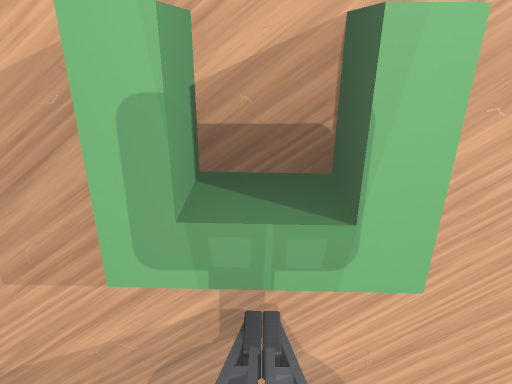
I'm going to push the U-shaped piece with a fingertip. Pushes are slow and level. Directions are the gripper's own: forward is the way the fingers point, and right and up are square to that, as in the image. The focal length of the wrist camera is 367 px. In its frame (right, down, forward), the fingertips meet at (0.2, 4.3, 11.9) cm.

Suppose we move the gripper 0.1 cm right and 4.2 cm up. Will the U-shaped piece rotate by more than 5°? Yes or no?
No

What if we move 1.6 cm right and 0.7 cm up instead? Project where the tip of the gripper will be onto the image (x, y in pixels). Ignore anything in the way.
(311, 308)

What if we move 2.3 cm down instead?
(261, 373)

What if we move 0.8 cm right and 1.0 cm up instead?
(287, 299)

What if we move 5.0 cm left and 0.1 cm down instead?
(110, 323)
